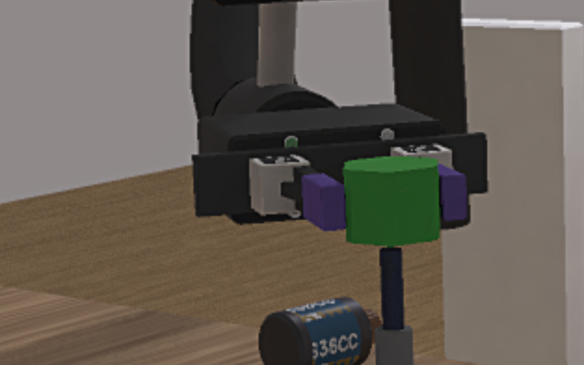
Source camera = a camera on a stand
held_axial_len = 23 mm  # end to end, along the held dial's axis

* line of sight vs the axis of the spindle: 79 deg
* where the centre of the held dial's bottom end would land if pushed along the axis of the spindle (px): (394, 265)
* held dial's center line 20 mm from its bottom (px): (391, 174)
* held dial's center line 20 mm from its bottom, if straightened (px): (391, 174)
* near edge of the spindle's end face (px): (390, 251)
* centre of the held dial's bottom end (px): (393, 236)
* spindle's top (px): (390, 249)
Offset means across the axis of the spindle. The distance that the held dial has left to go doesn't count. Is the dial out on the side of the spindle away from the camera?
No
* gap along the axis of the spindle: 9.4 mm
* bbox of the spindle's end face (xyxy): [379, 246, 402, 251]
